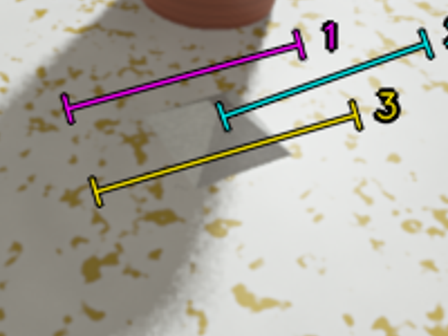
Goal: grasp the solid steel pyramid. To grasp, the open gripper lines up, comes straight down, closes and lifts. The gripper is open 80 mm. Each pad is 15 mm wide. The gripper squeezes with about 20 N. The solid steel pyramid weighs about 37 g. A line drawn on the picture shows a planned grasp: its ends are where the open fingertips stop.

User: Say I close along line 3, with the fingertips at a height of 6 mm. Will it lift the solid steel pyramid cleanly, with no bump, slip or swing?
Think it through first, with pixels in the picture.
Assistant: Open fingertips: [95, 191] and [355, 115]
Way in: clear.
The fingers overlap it by 5 mm from their tips.
They meet a corner or a slope.
That's too steep for friction to hold.
Answer: No.
